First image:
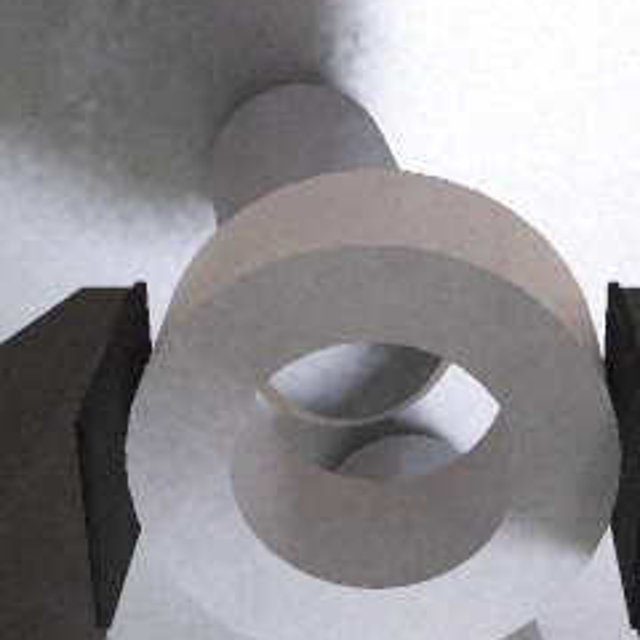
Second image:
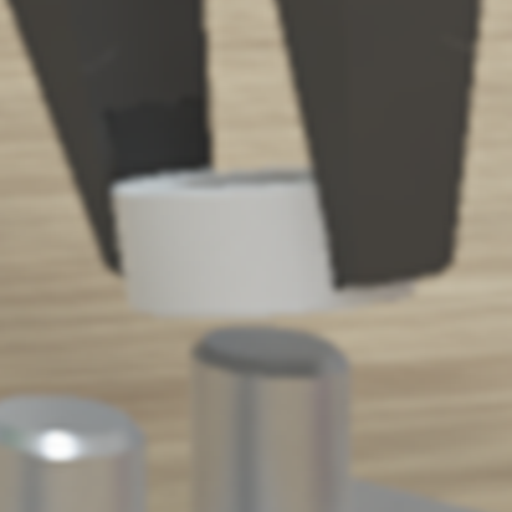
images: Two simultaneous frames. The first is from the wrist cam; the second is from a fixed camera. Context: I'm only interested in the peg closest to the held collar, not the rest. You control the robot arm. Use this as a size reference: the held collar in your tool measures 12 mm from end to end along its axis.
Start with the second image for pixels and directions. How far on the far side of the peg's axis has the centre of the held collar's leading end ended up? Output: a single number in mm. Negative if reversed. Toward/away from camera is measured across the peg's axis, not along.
-1.0

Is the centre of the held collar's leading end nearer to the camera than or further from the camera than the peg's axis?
nearer

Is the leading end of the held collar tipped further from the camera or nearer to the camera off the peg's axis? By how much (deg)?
nearer, 8.3 degrees

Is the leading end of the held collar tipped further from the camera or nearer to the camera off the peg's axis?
nearer

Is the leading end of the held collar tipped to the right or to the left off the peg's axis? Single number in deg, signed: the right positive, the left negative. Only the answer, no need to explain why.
7.7

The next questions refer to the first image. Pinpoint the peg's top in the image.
[354, 335]

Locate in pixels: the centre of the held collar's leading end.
[379, 372]

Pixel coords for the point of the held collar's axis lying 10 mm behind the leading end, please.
[374, 455]

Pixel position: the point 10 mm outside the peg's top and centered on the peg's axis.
[380, 411]

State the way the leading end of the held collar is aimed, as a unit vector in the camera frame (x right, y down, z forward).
[0.00, -0.40, 0.92]

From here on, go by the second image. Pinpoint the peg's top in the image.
[269, 342]

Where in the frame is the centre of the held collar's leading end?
[272, 300]

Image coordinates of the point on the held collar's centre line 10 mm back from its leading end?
[258, 195]

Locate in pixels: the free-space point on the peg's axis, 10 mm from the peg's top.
[269, 240]

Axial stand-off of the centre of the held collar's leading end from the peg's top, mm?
4.4 mm

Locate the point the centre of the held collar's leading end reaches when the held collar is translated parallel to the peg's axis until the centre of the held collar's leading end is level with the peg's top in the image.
[272, 345]

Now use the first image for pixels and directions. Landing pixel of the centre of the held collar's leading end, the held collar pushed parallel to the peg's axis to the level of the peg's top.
[368, 340]

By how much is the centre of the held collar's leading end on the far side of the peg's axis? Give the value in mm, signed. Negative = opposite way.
0.7

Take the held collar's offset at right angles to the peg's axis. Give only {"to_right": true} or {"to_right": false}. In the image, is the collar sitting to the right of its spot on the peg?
{"to_right": true}
